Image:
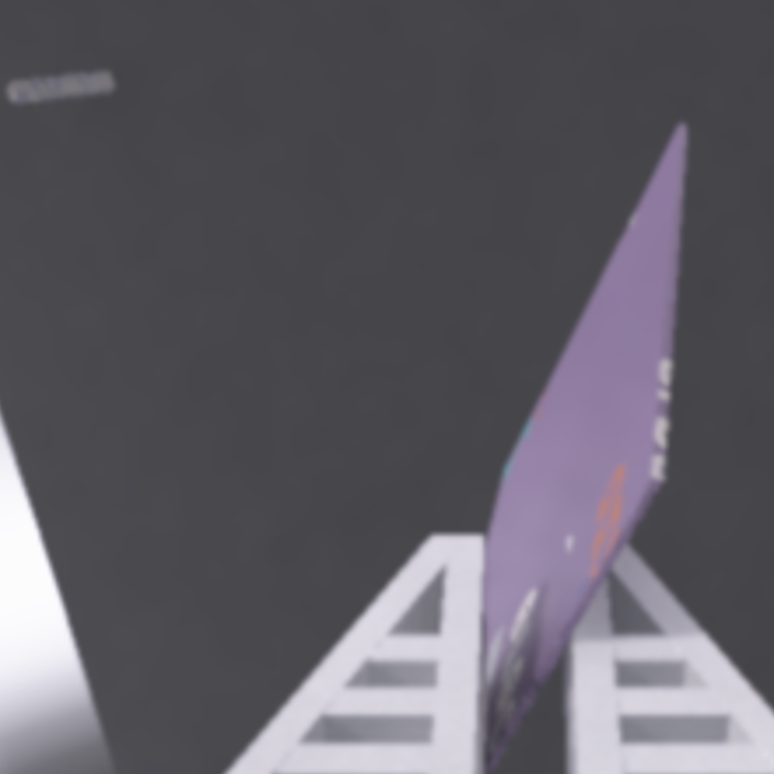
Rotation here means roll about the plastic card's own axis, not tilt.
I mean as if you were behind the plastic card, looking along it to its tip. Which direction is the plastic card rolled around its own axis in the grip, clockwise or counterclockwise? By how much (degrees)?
24° clockwise
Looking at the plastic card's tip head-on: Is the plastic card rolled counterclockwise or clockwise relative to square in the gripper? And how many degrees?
24° counterclockwise
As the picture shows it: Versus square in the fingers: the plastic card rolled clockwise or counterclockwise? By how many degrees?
24° clockwise
